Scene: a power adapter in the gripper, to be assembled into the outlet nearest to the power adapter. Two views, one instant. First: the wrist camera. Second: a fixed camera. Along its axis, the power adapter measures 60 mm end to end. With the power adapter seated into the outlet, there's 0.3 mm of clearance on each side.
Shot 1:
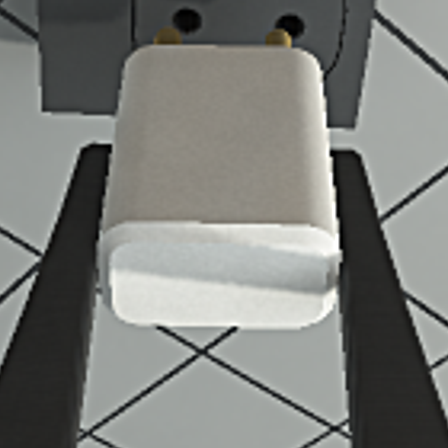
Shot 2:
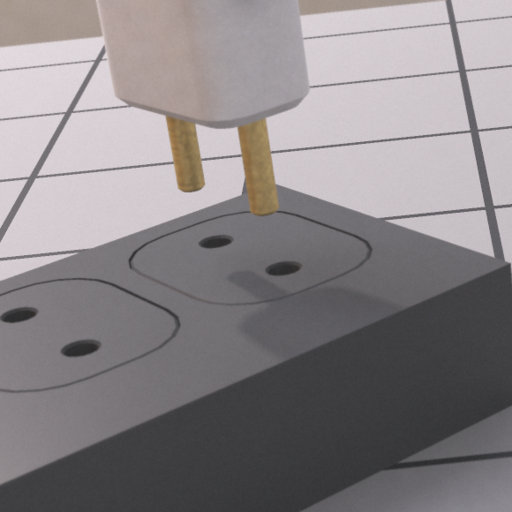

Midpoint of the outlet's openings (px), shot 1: (238, 24)
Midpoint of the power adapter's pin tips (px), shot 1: (223, 37)
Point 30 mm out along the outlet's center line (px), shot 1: (238, 121)
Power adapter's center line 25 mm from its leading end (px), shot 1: (221, 124)
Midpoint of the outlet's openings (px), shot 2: (248, 254)
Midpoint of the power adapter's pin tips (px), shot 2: (227, 200)
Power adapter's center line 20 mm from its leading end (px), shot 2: (207, 74)
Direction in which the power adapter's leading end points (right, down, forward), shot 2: [0.10, 0.90, 0.42]
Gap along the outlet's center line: 11.2 mm
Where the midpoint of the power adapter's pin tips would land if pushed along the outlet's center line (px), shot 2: (238, 266)
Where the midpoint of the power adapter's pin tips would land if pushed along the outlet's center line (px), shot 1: (223, 4)
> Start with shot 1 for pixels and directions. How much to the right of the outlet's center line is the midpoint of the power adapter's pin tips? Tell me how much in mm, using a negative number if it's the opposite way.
-2.6
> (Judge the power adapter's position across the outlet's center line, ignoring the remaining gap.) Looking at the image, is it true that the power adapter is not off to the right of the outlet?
Yes
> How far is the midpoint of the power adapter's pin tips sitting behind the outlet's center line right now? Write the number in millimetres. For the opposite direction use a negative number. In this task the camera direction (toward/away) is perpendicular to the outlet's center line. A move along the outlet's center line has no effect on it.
-4.2
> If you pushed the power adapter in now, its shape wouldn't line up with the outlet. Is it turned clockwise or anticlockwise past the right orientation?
It's turned anticlockwise past it.
